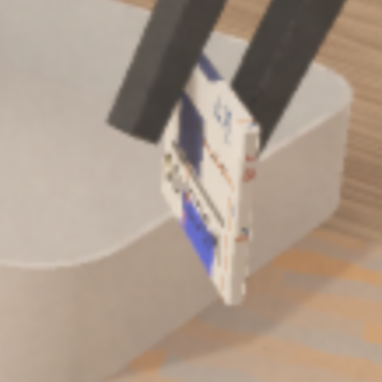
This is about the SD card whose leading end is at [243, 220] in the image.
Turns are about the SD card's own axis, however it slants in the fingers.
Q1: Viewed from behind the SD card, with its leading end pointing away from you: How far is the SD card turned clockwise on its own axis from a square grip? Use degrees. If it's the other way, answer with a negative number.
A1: 30

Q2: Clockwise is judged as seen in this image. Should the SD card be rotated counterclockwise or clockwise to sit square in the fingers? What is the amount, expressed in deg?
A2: 30 deg clockwise

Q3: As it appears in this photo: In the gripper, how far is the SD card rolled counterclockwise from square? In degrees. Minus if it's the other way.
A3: 30
